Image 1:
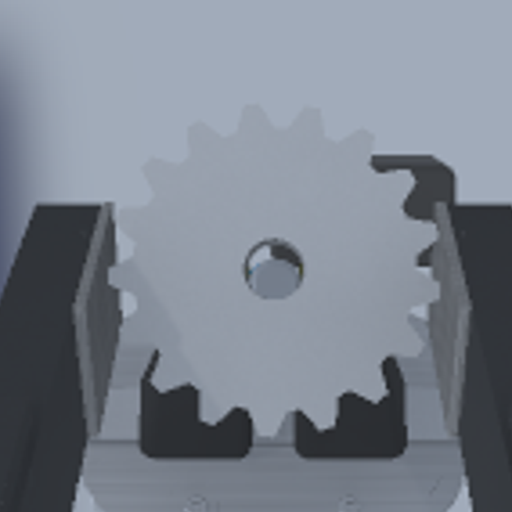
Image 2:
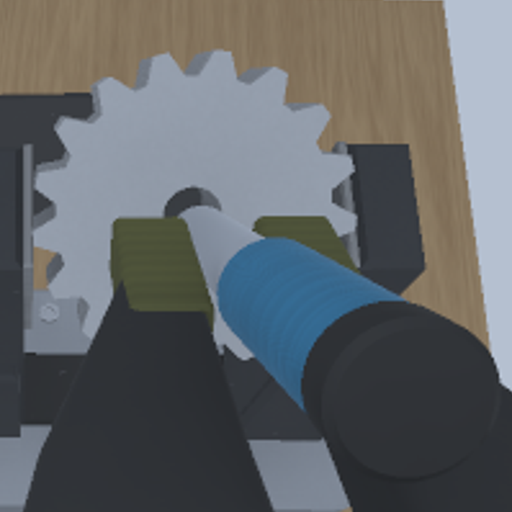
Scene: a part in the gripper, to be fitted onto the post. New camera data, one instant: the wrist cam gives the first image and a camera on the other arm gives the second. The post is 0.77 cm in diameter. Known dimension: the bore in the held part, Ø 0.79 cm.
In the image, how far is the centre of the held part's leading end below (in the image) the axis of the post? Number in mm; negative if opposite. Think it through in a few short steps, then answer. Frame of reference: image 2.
Leading end at (192, 216), post at (199, 234)
Gap along the axis ≈ 5.6 mm
Pushed straight on, it lands at (200, 221)
Its miss has a component of 12.7 px up in the image
Scale that way ≈ 7.71 px/mm
Offset = 12.7 / 7.71 = 1.6 mm
Answer: -1.6

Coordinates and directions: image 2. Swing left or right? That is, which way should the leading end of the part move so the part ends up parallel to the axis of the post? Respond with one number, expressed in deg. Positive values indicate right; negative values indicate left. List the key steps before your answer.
Leading end at (192, 216)
10 mm back along its center line: (181, 207)
If it were straight, that would be at (180, 207)
The difference has a component of 1.0 px right
At about 6.98 px/mm, that's 1.0 / 6.98 = 0.1 mm
Its tail end leans asin(0.1 / 10) = 1° that way, so its leading end points left
Answer: 1
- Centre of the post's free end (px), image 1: (275, 284)
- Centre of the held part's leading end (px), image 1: (275, 272)
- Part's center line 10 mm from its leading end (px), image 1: (274, 270)
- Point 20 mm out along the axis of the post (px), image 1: (276, 281)
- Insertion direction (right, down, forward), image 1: [-0.01, 0.09, 1.00]
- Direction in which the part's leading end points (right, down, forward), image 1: [0.00, 0.09, 1.00]
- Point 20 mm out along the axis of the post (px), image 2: (174, 215)
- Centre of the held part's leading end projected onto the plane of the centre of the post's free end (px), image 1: (275, 273)

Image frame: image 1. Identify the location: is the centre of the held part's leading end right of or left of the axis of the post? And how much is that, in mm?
0.0 mm
